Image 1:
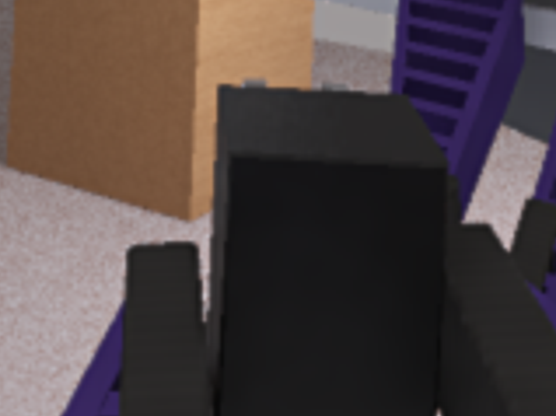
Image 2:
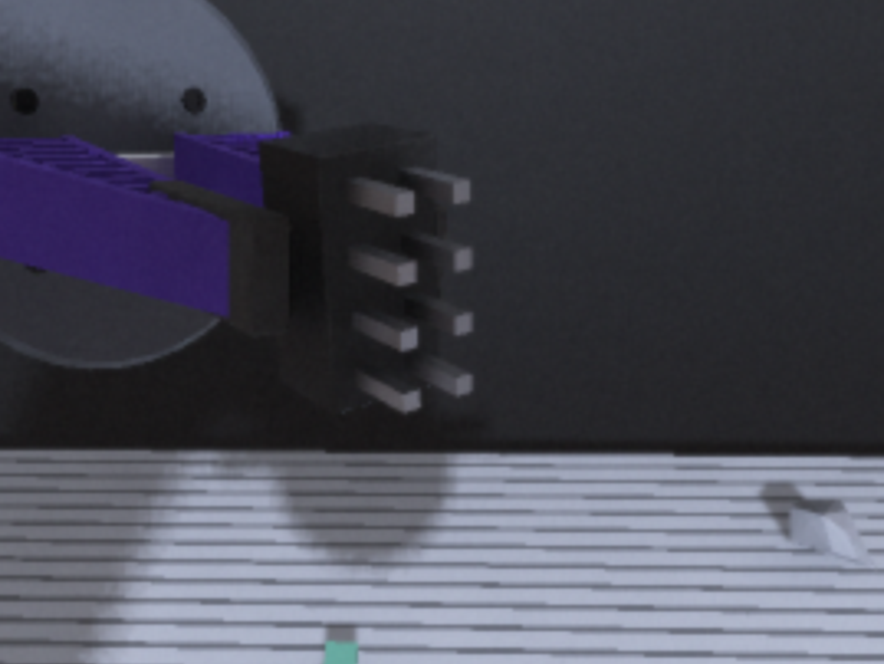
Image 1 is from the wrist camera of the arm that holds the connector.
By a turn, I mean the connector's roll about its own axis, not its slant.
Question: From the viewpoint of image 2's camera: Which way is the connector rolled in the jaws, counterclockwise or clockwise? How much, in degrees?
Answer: counterclockwise, 7 degrees
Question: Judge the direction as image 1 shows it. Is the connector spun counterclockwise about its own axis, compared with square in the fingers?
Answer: no
